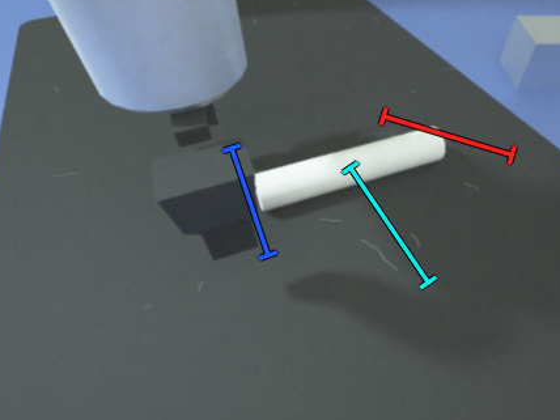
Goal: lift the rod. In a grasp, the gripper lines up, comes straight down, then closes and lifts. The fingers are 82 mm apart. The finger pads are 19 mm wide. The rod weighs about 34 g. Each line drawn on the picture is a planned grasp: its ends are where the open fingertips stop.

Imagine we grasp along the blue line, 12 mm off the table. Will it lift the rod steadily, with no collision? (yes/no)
yes
